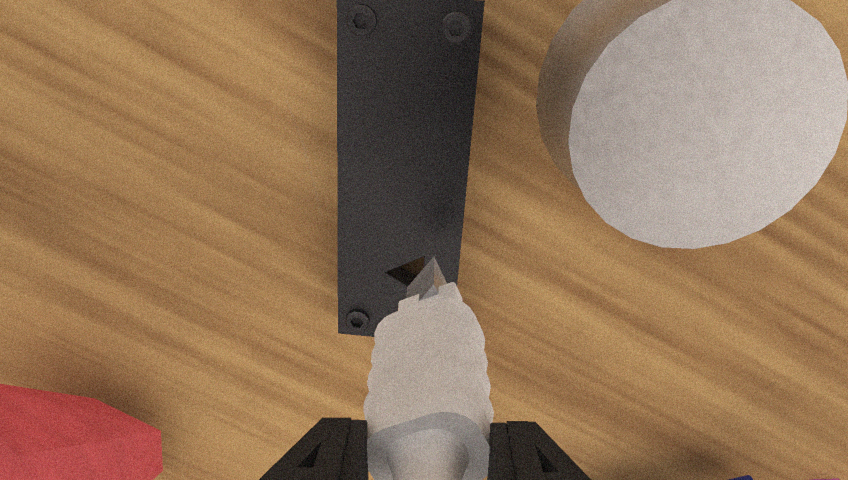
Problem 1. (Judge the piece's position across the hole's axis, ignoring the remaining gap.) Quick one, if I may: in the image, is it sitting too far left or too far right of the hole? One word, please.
right
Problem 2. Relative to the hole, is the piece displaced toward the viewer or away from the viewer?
Toward the viewer
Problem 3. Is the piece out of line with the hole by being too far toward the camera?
Yes
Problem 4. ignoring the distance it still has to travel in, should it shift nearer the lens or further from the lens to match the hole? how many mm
further from the lens, 9.4 mm
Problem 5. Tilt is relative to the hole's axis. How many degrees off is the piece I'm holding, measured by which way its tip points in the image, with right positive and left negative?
-3°
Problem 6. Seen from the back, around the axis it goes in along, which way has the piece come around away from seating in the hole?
Counterclockwise
